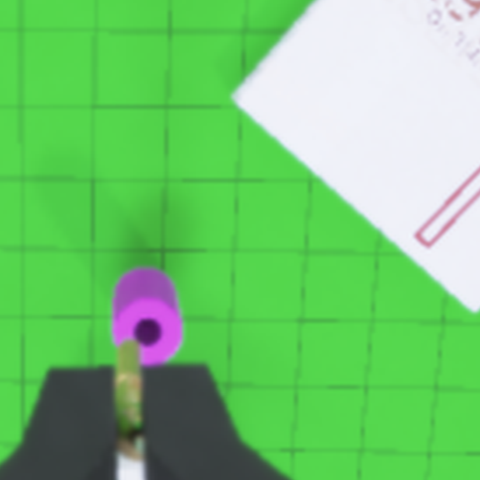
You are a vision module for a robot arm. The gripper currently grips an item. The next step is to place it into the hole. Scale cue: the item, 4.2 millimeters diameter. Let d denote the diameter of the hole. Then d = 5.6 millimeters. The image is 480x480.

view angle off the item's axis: 12 deg
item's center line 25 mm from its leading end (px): [129, 382]
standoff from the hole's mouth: 17 mm
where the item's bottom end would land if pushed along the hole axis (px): [128, 321]
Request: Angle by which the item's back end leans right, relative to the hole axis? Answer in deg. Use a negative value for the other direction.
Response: 0
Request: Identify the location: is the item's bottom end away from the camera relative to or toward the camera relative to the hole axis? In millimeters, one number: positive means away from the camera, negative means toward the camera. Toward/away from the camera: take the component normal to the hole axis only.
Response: -2
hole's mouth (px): [147, 332]
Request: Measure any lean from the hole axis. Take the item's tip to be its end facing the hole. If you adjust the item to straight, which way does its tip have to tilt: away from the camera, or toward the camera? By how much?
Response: Toward the camera, 6 degrees
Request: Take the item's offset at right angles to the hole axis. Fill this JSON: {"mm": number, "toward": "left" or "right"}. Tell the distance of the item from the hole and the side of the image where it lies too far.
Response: {"mm": 3, "toward": "left"}
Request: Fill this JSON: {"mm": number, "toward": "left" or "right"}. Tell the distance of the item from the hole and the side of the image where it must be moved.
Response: {"mm": 3, "toward": "right"}
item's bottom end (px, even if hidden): [129, 349]
